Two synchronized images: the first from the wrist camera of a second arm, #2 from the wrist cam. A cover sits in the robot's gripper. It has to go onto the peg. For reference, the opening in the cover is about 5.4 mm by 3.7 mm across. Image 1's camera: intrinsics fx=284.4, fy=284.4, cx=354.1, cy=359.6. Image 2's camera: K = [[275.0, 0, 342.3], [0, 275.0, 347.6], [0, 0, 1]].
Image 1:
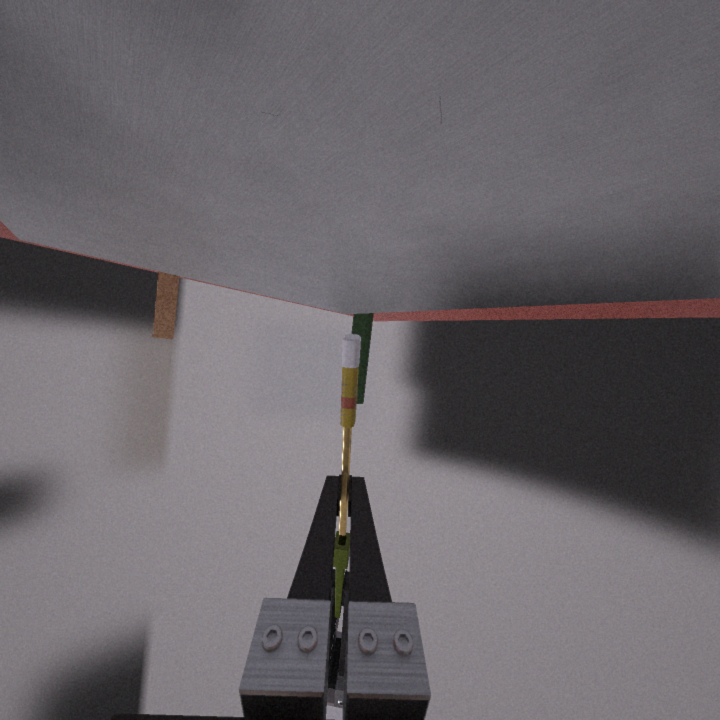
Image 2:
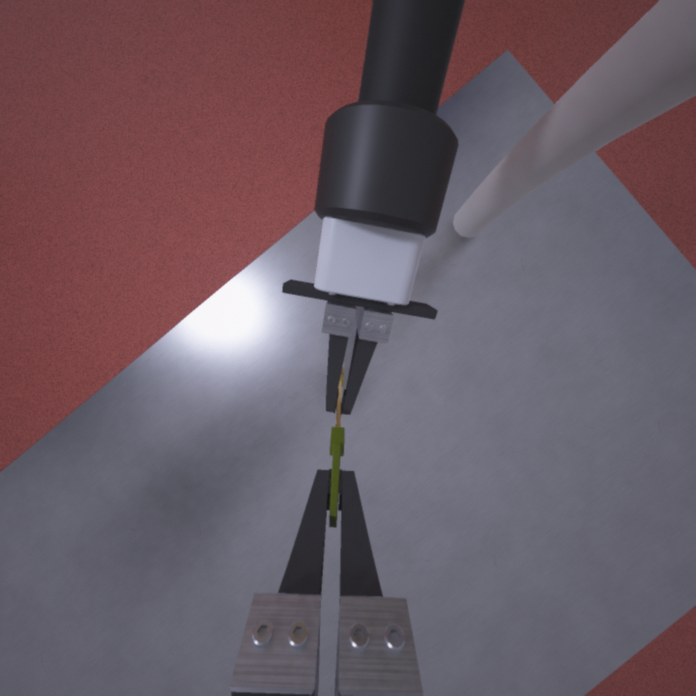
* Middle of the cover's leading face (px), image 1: (342, 540)
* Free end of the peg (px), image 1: (342, 530)
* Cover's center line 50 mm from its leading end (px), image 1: (338, 603)
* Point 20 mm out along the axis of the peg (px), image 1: (341, 558)
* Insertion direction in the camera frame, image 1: [0.05, -0.94, -0.34]
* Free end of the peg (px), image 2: (338, 427)
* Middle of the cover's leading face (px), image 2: (337, 433)
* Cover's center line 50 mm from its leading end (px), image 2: (333, 506)
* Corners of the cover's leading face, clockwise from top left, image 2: (331, 426), (344, 427), (344, 440), (330, 440)
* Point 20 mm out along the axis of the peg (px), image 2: (337, 448)
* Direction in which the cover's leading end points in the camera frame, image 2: [0.02, -0.32, 0.95]
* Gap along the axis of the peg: 6.6 mm
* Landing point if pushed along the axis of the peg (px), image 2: (338, 427)
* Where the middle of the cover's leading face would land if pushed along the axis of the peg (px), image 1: (342, 530)
